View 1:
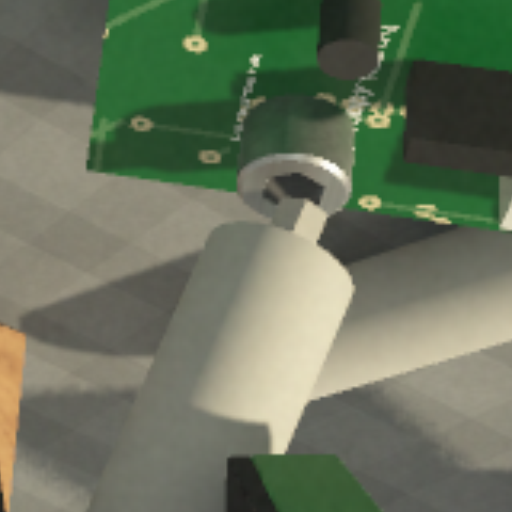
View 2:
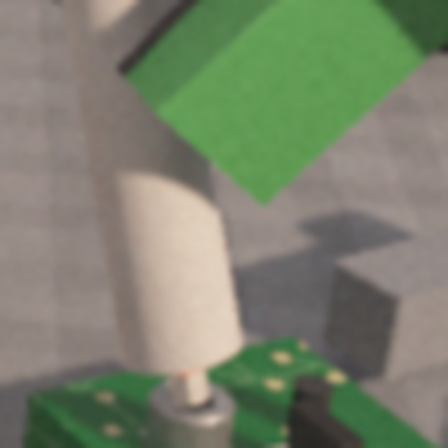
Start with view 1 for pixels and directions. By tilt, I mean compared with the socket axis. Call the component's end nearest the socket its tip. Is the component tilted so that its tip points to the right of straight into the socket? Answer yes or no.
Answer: yes
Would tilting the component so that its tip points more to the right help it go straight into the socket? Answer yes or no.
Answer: no
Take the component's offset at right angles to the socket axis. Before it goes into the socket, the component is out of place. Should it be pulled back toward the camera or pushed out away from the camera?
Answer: Pulled back
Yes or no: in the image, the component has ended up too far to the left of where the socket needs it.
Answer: No
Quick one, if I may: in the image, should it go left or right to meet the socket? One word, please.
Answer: left
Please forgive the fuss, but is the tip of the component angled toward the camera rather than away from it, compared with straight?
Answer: Yes
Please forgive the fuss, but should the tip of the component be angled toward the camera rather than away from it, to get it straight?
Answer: No
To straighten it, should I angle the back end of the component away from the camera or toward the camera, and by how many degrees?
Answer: Toward the camera, 7.6 degrees
